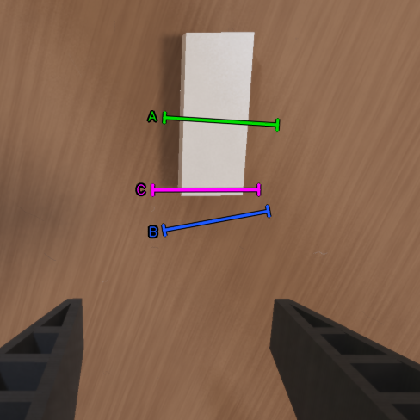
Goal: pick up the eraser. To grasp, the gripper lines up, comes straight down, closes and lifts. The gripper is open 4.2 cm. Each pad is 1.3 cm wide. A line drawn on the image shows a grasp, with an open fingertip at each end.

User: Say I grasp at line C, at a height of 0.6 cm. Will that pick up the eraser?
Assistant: Yes.
